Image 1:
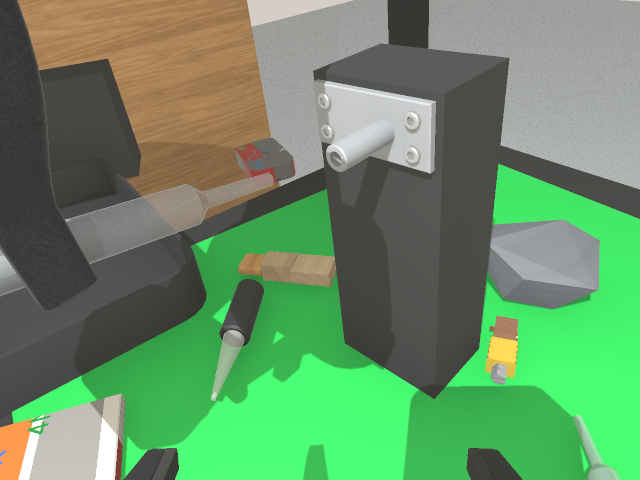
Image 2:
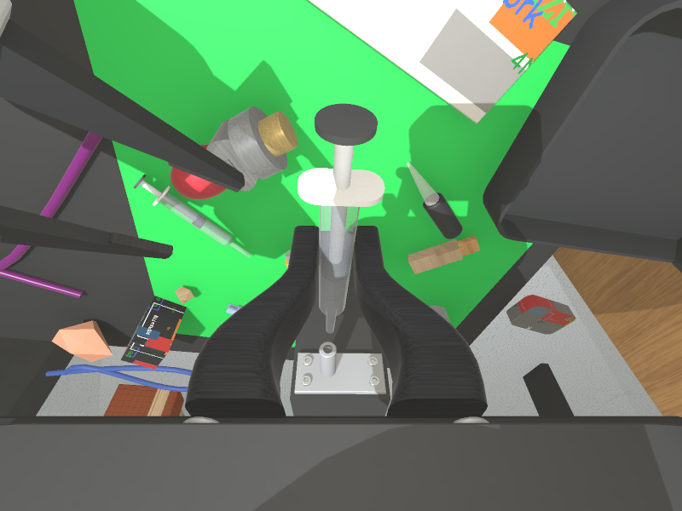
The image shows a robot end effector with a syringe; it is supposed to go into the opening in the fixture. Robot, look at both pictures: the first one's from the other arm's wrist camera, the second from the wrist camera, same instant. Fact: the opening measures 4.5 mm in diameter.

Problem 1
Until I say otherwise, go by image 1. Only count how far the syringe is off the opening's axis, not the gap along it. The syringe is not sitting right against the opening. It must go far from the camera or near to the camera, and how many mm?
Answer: Far from the camera, by 1.1 mm.
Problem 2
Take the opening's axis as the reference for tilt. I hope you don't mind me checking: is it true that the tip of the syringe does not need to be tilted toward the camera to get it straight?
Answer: No
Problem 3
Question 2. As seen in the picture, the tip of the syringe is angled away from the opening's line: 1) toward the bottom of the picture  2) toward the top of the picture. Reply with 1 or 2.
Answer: 1
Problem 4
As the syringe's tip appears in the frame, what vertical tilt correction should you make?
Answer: Tip tilted up
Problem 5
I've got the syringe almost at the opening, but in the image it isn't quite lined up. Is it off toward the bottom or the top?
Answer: top
